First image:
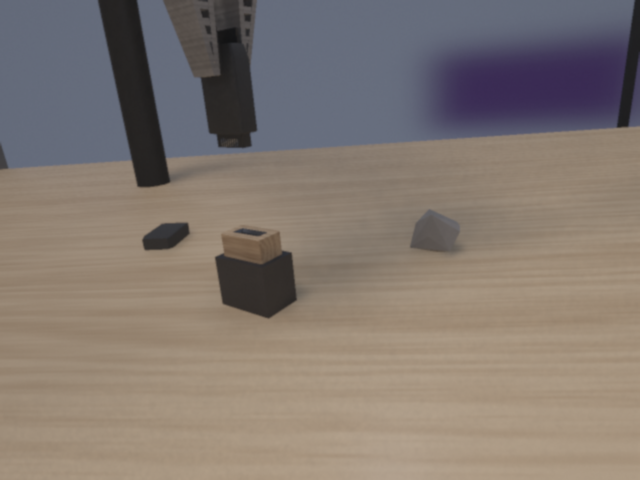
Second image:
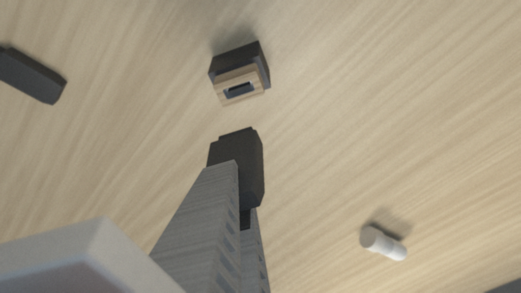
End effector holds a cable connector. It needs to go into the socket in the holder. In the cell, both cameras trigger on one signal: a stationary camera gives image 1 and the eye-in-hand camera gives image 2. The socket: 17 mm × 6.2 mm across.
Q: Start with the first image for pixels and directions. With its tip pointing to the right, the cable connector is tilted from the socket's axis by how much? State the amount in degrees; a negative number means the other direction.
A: 0

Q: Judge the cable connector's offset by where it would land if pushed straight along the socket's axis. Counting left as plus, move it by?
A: -1.6 mm

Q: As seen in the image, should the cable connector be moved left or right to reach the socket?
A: Right

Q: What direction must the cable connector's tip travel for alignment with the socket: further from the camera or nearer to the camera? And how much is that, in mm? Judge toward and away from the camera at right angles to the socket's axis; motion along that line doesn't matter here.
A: 1.6 mm further

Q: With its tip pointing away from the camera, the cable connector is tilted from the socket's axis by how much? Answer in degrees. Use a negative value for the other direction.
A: 0

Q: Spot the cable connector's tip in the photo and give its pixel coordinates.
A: (234, 146)

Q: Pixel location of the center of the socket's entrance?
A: (250, 232)

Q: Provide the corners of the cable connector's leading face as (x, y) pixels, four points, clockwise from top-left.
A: (217, 147), (227, 145), (252, 146), (243, 148)

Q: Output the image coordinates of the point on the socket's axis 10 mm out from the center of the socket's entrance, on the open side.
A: (247, 212)

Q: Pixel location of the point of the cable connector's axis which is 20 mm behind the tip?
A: (228, 100)

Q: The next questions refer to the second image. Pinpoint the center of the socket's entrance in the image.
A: (238, 90)

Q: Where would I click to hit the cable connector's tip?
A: (237, 135)

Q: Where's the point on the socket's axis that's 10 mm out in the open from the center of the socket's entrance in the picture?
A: (238, 98)

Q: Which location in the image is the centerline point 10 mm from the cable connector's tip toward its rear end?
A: (236, 149)

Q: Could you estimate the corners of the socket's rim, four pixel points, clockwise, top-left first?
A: (222, 90), (251, 80), (255, 90), (227, 99)

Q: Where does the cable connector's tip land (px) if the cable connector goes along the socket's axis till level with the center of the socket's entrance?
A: (240, 93)

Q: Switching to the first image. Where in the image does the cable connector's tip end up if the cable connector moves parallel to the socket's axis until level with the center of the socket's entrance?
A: (246, 233)

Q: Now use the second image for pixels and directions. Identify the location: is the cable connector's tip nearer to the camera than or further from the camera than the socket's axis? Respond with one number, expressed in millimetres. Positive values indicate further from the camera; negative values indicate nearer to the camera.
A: 1.9

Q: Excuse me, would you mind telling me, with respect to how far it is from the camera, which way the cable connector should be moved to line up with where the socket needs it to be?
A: Nearer the camera
